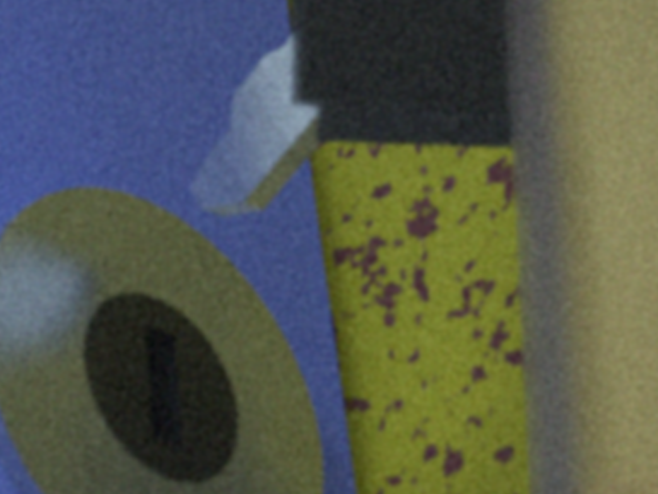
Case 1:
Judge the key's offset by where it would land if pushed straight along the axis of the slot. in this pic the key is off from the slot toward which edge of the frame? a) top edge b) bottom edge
a

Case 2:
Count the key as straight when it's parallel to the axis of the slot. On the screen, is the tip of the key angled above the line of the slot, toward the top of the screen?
No

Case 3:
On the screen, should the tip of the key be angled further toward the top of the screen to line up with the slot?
Yes

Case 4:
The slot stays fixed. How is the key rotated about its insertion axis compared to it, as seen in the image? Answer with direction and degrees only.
counterclockwise 3 degrees

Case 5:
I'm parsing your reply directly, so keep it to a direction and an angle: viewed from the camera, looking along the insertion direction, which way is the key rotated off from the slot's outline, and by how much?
counterclockwise 3°

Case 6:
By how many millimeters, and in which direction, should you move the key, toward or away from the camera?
7 mm toward the camera

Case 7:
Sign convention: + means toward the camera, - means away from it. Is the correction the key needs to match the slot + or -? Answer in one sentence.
The correction is +.

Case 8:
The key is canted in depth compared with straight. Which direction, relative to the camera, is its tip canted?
Toward the camera
